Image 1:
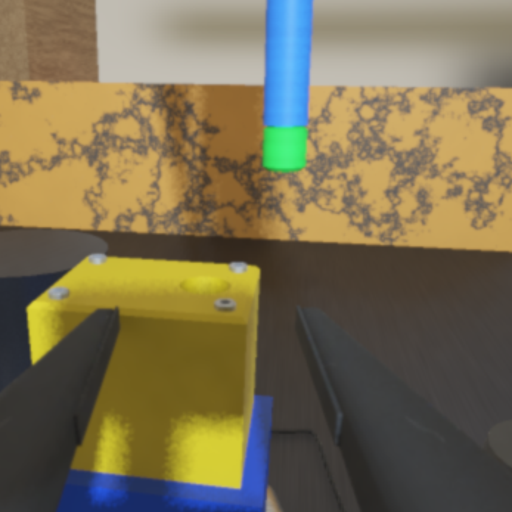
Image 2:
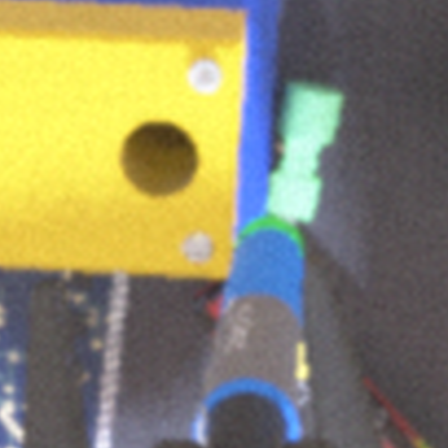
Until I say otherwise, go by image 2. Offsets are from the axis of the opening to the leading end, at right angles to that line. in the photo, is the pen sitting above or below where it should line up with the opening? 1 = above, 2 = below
2
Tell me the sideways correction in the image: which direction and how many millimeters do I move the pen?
Left, 17.7 mm
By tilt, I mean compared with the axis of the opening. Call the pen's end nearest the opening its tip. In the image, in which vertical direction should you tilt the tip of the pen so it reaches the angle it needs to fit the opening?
Up
